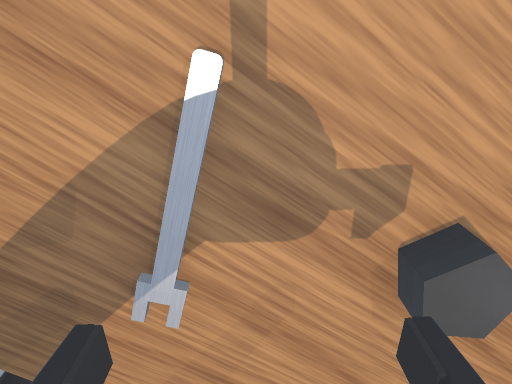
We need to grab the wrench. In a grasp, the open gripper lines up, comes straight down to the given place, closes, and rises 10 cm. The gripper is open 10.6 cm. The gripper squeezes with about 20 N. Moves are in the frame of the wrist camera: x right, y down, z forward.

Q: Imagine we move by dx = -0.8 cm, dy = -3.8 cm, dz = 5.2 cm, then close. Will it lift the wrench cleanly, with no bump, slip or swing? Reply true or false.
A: true

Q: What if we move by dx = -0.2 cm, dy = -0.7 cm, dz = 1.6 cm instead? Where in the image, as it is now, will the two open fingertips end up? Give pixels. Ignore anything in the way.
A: [121, 308] and [376, 302]

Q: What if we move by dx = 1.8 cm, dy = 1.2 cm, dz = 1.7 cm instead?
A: [170, 353] and [423, 346]
